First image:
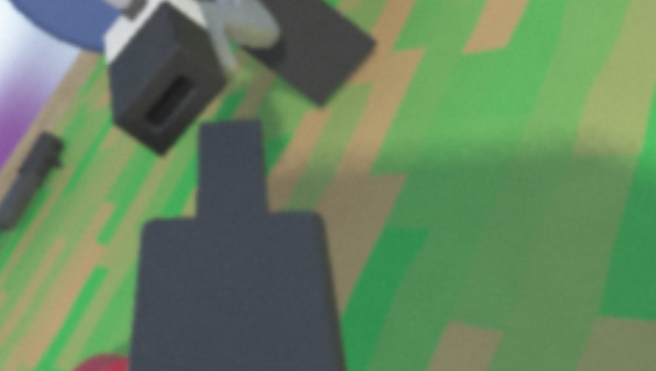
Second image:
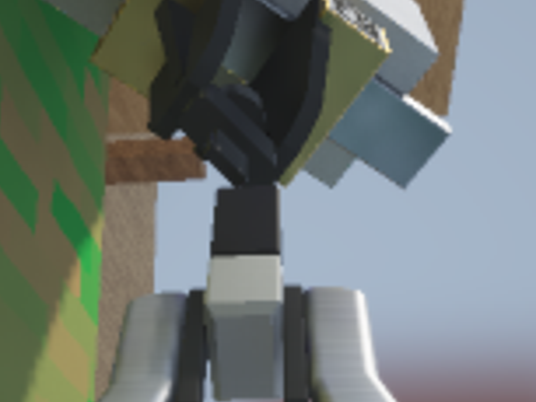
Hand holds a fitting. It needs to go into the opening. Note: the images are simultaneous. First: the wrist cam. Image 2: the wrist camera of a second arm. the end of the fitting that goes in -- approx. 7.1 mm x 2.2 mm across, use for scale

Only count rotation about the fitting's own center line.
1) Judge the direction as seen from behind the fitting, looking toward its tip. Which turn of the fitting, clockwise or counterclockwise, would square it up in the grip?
Clockwise
